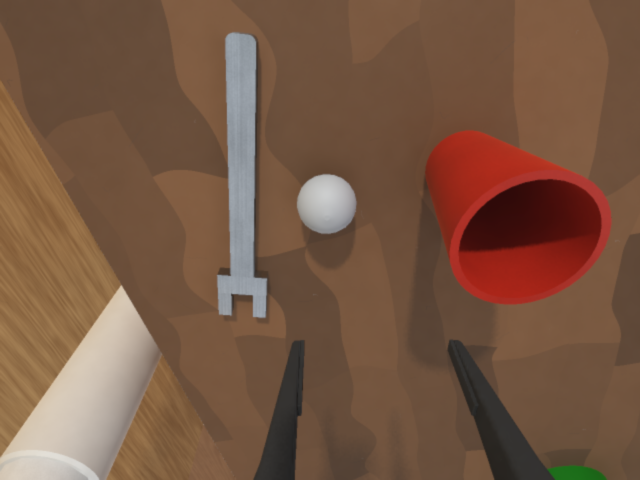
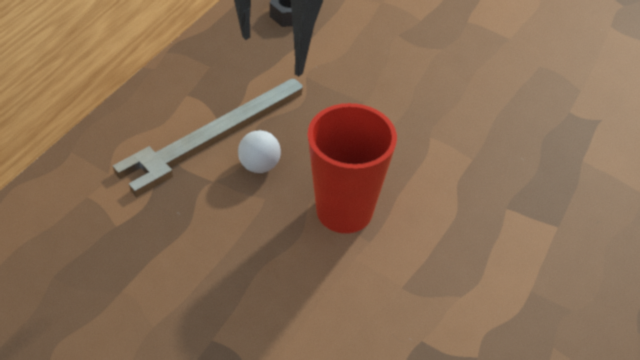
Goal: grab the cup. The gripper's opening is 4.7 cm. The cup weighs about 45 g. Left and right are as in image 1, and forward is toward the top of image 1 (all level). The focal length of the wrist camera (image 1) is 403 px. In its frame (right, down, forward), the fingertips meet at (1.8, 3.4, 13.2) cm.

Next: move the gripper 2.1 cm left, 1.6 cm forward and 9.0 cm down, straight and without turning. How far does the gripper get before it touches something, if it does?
All the way

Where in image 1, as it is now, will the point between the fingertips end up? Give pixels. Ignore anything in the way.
(314, 188)

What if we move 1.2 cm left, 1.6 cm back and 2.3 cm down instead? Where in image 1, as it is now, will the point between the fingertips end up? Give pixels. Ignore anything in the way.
(335, 330)

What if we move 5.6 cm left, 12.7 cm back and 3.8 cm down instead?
(254, 457)
